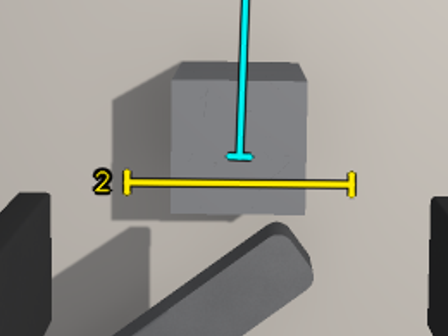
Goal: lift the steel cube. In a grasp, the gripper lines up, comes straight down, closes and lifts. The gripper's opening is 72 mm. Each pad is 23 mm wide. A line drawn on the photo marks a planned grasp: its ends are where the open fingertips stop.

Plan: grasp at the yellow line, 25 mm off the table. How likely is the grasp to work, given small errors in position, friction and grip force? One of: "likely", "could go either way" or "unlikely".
likely
